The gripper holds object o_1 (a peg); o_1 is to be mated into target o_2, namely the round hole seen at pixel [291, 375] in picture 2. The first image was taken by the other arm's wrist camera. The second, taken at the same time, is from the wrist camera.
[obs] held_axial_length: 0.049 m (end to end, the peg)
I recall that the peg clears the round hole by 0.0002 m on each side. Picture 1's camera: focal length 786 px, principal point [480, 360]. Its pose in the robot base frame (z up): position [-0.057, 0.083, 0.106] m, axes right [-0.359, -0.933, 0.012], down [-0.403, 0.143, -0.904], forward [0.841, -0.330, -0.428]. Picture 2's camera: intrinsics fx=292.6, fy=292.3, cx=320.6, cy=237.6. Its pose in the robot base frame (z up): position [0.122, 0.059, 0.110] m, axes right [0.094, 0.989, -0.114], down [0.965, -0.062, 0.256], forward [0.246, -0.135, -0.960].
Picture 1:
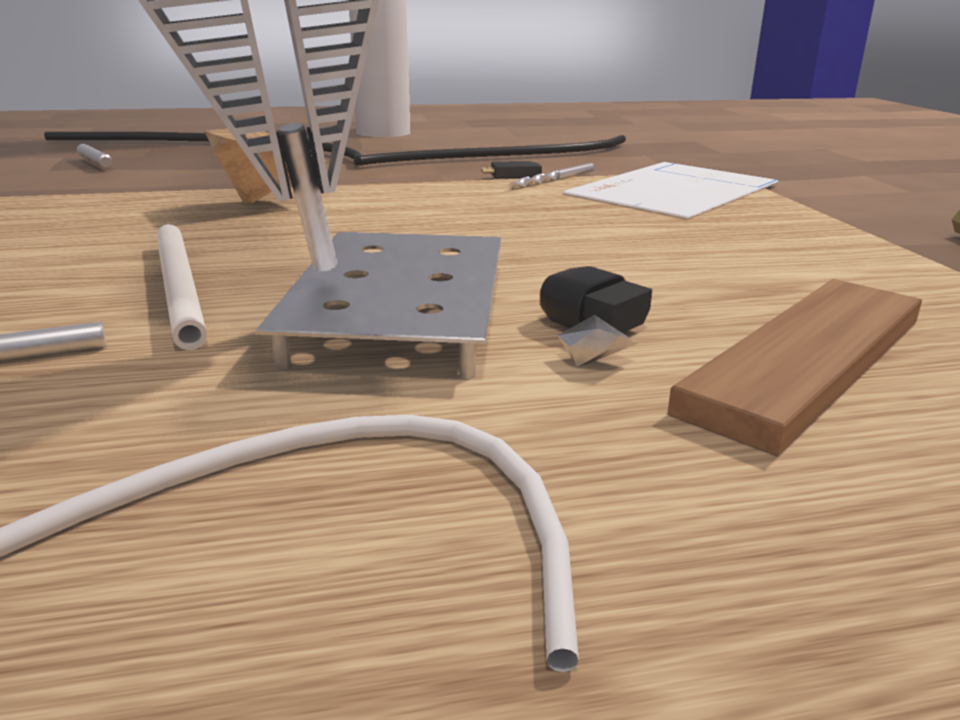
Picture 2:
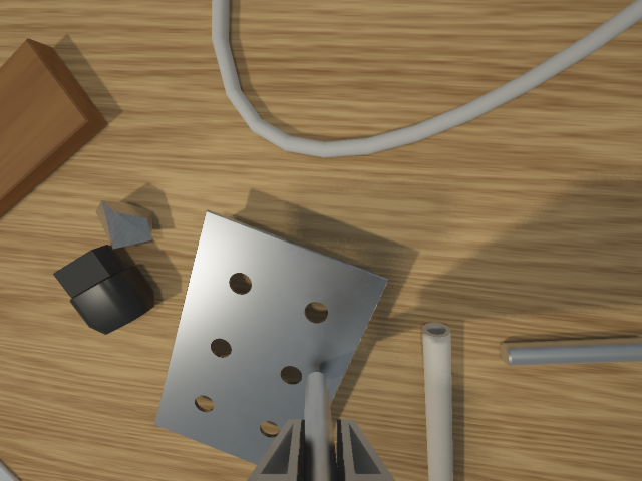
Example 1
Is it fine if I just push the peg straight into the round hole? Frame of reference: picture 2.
No. Tilt the peg's tail end 7° left and 10° away from the camera, pivoting on its tip. Shift the peg 9.8 mm left and 4.0 mm away from the camera. Then slide it straight in.
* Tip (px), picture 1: [325, 266]
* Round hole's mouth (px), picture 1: [356, 274]
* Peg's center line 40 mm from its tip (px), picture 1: [297, 154]
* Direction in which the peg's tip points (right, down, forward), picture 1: [0.11, 0.81, 0.58]
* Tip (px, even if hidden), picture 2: [316, 381]
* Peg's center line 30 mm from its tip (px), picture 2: [319, 448]
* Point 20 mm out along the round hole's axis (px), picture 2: [278, 418]
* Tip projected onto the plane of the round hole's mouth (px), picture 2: [317, 373]
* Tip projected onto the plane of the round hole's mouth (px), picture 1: [326, 278]
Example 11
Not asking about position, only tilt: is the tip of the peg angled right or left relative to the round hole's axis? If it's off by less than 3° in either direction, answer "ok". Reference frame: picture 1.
Right
